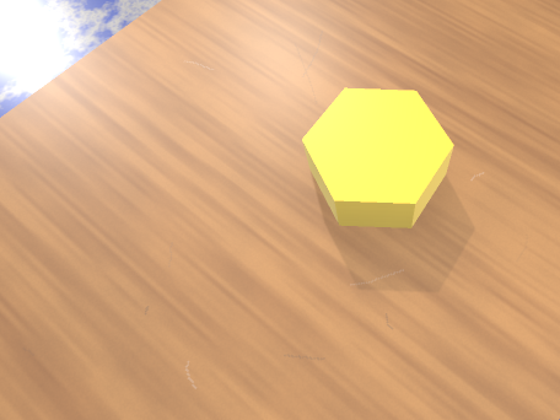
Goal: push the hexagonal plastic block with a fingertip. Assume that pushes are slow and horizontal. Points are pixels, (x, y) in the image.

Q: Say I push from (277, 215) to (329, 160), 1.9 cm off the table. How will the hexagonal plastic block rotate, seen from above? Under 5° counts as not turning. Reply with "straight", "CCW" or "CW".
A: CW
